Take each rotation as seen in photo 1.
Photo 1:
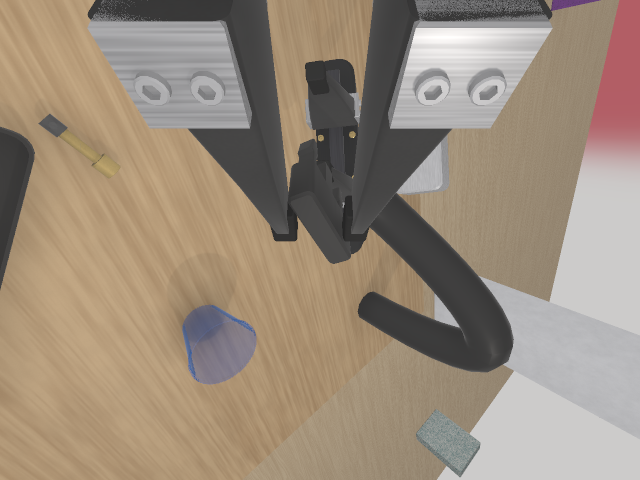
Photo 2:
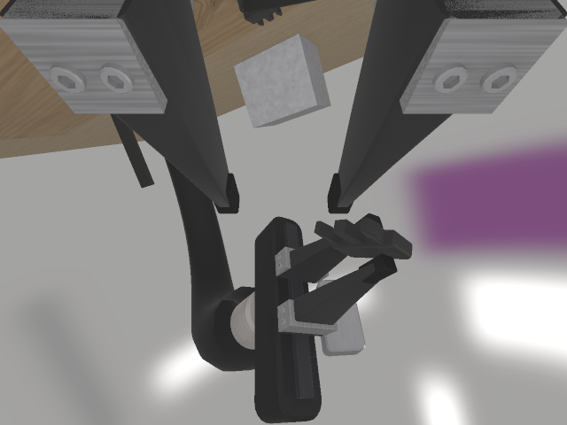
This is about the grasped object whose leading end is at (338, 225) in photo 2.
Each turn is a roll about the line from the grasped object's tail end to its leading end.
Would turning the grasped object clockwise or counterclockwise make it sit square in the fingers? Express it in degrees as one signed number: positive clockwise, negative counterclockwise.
24
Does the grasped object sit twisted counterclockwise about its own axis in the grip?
Yes
